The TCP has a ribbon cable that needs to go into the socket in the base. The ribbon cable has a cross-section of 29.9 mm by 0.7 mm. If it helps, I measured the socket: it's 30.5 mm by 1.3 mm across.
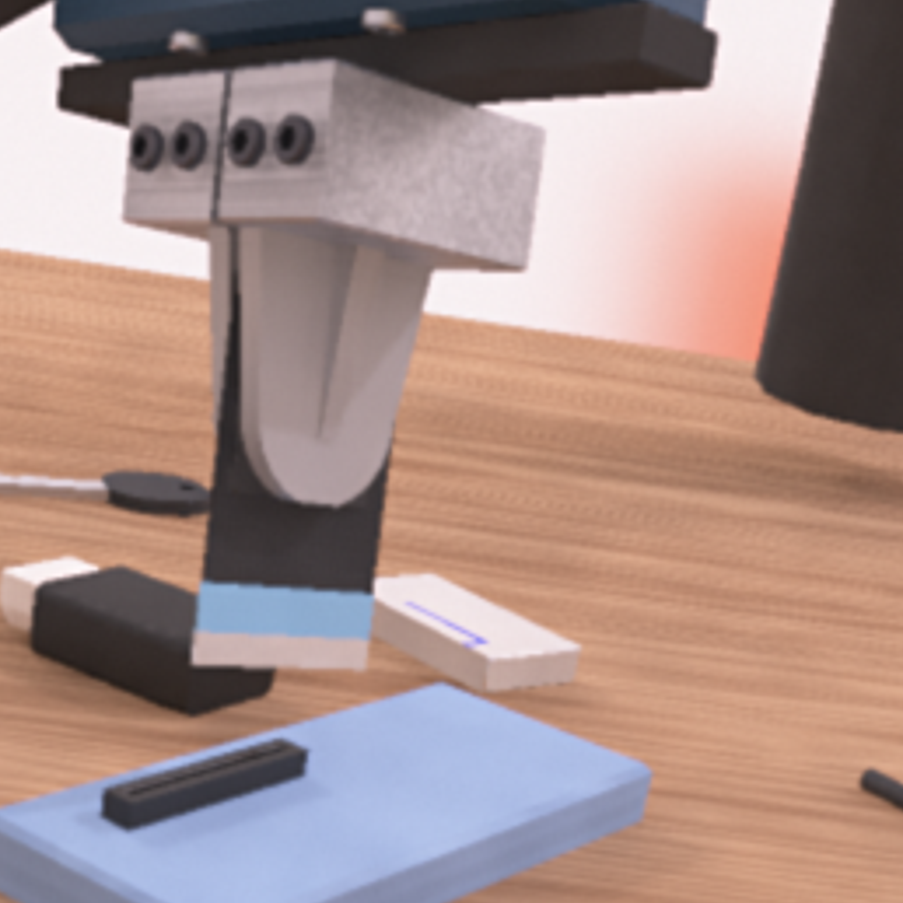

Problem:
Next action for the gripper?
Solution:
Tilt the ribbon cable's tail end 13° nearer to the camera, pivoting on its tip. Twist it 9° anticlockwise, as seen from its tail end. Shift the ribbon cable 7 mm to the left and 3 mm nearer to the camera. Then push it straight in.
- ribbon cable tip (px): (281, 666)
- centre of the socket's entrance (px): (210, 768)
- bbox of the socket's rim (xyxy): [125, 744, 289, 793]
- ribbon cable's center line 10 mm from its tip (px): (290, 588)
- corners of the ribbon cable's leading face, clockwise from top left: (195, 663), (358, 668), (361, 669), (198, 664)
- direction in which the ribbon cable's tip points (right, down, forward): [-0.12, 0.97, 0.21]
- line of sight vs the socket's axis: 68°
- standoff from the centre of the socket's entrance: 14 mm
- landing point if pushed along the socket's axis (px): (267, 768)
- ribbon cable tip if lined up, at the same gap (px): (223, 665)
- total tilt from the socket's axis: 13°
